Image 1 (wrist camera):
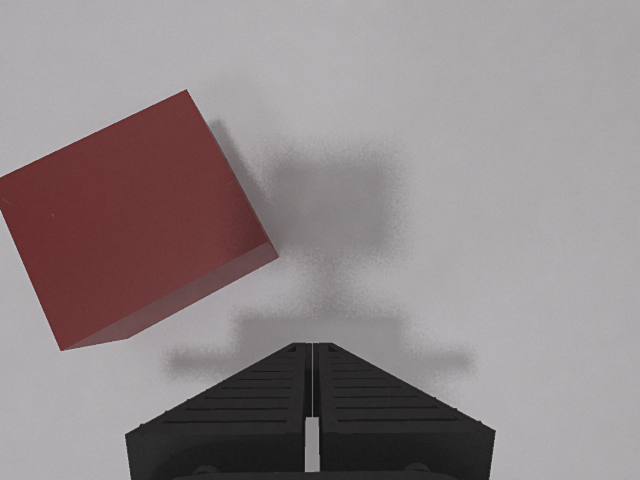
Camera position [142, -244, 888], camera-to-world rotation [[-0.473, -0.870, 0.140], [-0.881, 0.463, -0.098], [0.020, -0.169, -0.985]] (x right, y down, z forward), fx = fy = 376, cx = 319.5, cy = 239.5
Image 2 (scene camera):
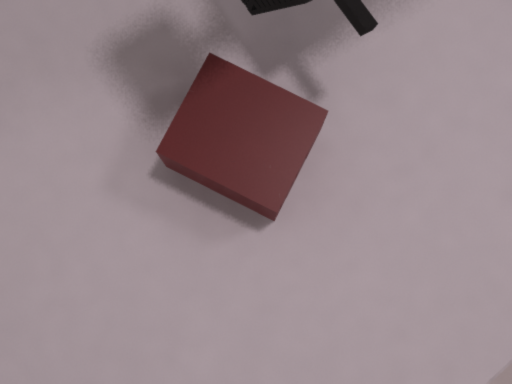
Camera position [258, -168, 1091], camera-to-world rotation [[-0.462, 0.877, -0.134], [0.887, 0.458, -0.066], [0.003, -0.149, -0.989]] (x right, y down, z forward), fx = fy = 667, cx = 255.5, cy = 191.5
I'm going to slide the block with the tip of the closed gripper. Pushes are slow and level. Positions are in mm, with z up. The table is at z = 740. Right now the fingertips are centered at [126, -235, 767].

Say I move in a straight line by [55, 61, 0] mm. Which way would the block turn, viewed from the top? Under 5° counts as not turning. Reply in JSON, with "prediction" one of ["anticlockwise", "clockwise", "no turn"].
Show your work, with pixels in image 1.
The push goes from [312, 365] to [60, 299].
In image 1, it goes mostly left.
The center of mass is at [154, 225]. Projected to the push's height, it's at [145, 220].
The push's line passes below the center of mass.
Pushing left, below the center of mass, turns it clockwise.
Answer: {"prediction": "clockwise"}
